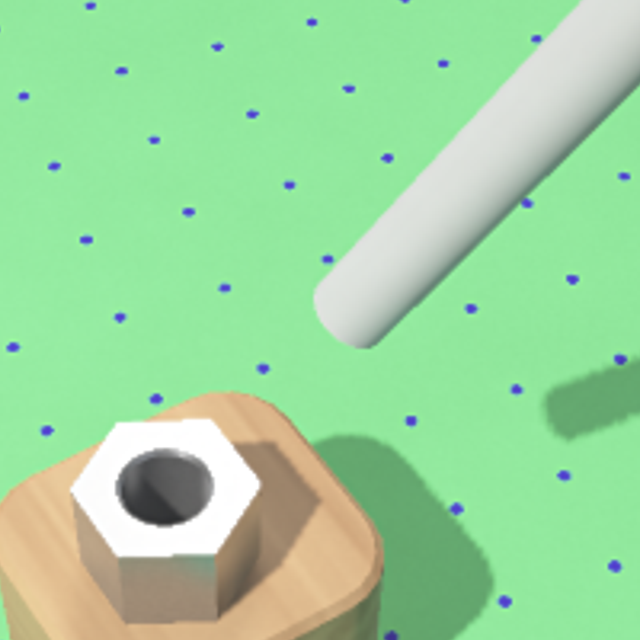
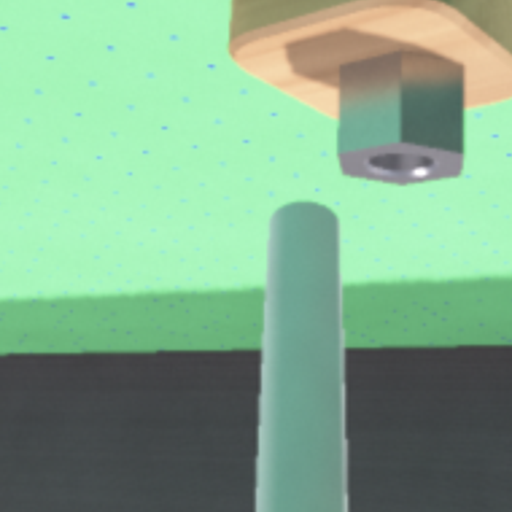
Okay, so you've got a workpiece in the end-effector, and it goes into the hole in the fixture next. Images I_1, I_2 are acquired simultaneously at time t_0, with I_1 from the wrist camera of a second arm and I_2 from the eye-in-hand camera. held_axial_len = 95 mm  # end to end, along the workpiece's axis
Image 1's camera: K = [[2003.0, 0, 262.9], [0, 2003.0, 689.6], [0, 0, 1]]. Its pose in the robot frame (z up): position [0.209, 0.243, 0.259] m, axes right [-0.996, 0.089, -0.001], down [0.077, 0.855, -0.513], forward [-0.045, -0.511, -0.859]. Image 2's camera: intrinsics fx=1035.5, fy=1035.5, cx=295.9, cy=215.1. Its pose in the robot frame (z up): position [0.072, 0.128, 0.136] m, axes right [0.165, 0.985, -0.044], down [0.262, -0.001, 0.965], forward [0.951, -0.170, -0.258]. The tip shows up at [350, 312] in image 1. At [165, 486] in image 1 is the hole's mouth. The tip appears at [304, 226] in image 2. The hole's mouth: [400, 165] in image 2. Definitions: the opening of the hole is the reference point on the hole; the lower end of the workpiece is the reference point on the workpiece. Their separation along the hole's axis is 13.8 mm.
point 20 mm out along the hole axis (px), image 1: [156, 360]
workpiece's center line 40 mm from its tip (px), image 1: [597, 57]
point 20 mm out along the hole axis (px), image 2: [398, 309]
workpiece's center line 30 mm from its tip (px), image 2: [302, 449]
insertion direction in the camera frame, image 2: [0.04, -0.97, 0.26]
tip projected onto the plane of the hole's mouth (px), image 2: [309, 115]
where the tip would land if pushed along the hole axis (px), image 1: [345, 400]

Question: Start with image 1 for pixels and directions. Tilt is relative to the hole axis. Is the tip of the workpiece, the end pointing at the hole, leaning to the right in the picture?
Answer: No

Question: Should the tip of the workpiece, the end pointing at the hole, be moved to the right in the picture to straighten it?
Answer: Yes

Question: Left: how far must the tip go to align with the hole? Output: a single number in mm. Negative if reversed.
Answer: +19.0

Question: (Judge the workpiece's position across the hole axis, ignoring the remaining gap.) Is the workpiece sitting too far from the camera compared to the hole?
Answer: Yes

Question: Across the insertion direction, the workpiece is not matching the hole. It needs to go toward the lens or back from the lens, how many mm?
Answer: Toward the lens, 11.3 mm.

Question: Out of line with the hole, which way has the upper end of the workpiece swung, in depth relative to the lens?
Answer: Toward the lens

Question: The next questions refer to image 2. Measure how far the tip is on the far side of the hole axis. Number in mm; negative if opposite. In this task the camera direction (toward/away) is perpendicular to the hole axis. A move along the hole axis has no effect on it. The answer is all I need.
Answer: -18.5

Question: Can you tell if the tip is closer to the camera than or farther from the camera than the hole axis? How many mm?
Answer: closer, 18.5 mm
